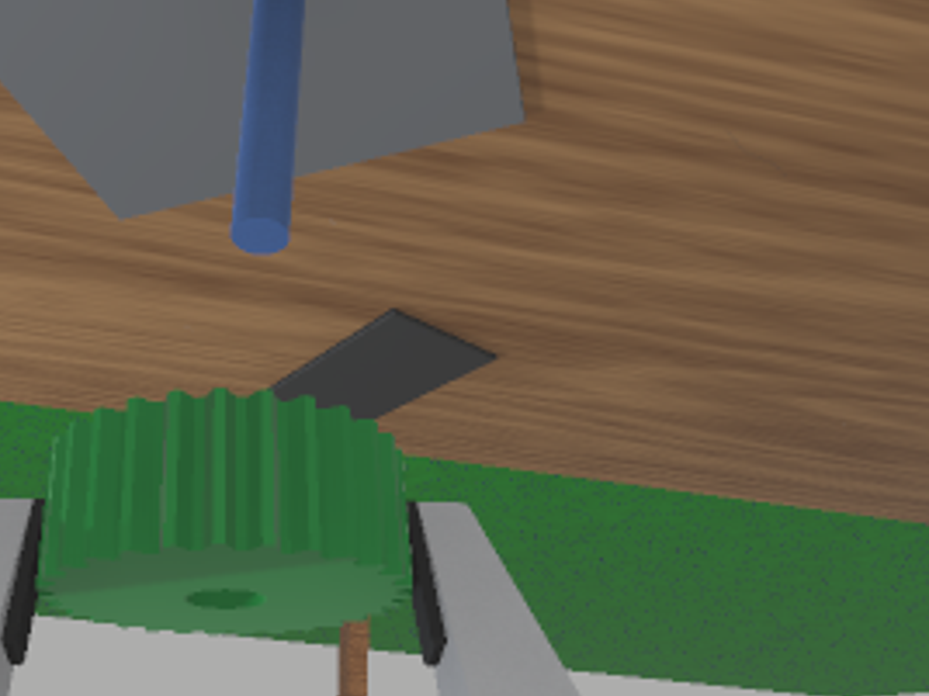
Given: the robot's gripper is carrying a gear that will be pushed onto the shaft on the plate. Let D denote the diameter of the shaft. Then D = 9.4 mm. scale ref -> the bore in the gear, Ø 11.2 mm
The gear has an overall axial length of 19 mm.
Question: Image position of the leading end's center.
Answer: (226, 470)

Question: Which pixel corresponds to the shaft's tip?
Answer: (259, 236)

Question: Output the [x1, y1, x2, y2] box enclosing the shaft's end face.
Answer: [230, 217, 289, 254]

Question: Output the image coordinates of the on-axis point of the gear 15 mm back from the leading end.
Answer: (225, 570)

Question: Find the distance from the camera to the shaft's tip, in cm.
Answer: 13.4 cm

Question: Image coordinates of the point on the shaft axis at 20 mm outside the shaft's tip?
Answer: (250, 346)

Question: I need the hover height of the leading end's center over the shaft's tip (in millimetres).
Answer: 39.4 mm

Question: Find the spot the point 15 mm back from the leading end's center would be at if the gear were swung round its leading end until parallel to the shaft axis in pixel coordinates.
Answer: (217, 571)

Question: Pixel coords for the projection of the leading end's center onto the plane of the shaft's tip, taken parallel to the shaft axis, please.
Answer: (247, 244)

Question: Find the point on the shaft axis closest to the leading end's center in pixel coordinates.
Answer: (240, 465)

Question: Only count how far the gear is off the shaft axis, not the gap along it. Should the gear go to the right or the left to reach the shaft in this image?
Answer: The right

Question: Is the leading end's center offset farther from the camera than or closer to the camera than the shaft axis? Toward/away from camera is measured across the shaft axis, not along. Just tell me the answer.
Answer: Farther

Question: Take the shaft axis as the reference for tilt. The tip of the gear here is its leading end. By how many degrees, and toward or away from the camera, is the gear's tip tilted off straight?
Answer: 2 degrees, away from the camera.

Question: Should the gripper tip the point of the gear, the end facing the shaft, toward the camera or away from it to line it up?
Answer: Toward the camera

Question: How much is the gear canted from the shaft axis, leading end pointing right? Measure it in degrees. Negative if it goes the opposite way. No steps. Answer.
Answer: -4
